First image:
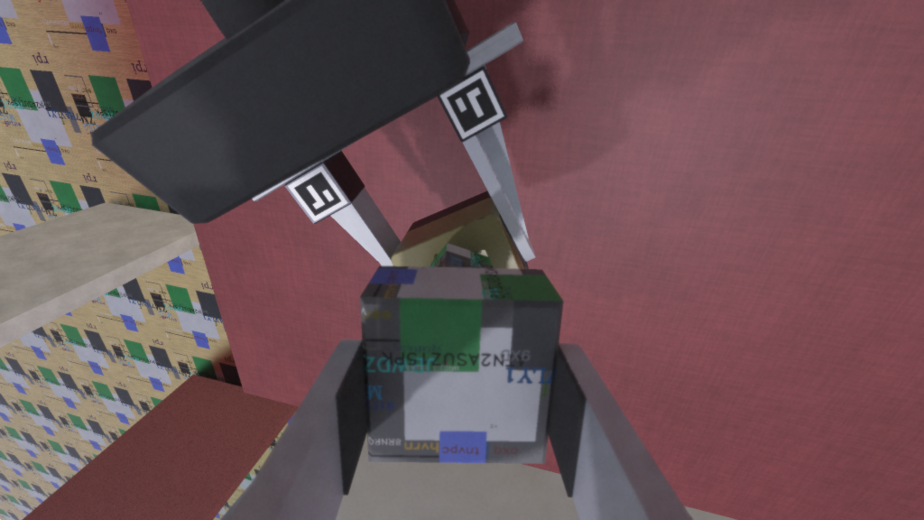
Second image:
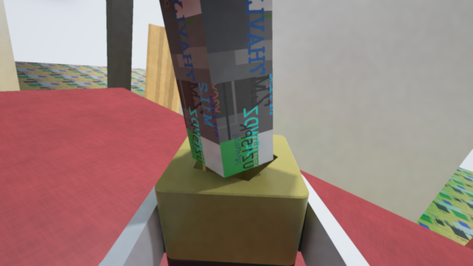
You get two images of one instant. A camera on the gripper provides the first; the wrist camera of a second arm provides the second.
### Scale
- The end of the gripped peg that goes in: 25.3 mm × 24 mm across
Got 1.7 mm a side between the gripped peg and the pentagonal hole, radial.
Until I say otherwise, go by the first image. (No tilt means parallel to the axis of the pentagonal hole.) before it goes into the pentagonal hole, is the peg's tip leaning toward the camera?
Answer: no
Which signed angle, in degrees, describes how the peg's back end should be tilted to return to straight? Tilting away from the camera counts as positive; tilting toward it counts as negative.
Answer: +5°
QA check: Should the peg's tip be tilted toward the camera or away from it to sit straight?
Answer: The tip should be tilted 5° toward the camera.
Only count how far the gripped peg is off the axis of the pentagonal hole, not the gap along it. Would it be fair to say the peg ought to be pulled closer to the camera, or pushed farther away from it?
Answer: pushed
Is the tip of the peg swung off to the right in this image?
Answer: No.
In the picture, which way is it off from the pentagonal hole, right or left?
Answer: left
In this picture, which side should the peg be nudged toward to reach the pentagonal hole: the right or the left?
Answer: It should be nudged toward the right.
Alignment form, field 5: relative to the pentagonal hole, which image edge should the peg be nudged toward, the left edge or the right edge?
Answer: Right edge
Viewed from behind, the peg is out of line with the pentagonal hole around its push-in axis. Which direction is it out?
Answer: Clockwise
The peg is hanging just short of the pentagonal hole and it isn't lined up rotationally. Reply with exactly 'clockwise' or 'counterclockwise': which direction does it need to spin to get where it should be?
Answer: counterclockwise
